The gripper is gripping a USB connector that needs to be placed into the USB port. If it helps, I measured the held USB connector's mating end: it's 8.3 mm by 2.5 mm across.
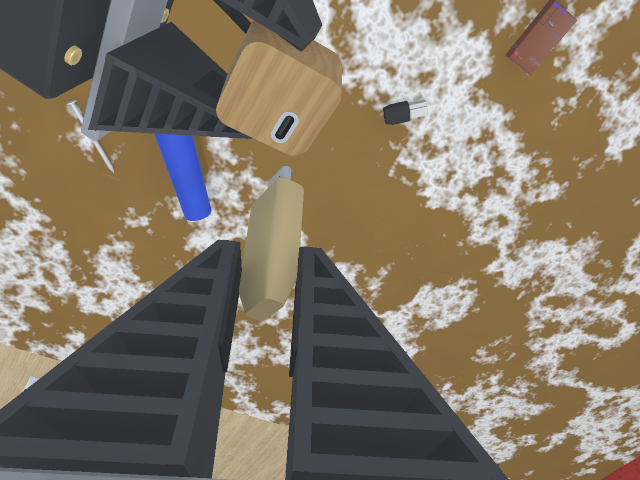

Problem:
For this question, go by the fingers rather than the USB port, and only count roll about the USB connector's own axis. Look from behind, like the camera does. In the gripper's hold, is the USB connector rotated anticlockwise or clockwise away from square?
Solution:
It's rotated clockwise by 30 degrees.
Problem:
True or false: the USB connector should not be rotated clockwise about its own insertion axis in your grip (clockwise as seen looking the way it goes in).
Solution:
True
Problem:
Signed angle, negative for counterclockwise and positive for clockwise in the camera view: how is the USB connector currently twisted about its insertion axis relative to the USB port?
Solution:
6°
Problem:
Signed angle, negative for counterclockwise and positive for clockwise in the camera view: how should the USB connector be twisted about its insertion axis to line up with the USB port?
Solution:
-6°
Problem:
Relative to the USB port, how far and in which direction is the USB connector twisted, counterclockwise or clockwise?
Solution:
It's twisted 6° clockwise.
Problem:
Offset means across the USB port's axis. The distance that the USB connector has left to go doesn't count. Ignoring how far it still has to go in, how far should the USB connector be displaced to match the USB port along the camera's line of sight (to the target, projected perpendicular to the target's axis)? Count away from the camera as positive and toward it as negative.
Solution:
+1.5 mm
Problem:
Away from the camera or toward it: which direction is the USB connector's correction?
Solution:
Away from the camera.
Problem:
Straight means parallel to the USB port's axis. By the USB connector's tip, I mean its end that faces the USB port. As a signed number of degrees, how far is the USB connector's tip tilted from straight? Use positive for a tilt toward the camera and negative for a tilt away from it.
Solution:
+5°
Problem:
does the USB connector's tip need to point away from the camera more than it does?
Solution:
yes
